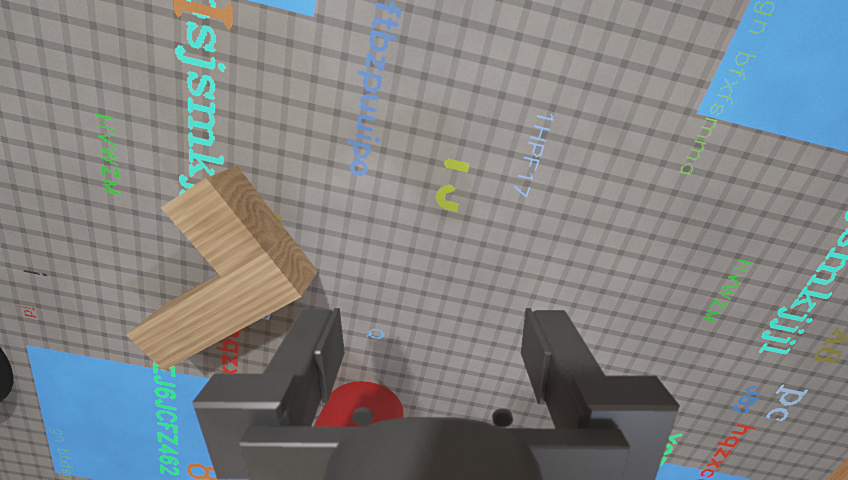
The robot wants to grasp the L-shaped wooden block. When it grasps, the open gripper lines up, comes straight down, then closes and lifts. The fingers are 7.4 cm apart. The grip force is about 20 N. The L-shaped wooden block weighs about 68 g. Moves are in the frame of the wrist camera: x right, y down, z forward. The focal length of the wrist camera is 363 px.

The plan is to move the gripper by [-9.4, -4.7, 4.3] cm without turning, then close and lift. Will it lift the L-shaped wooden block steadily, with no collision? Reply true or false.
true
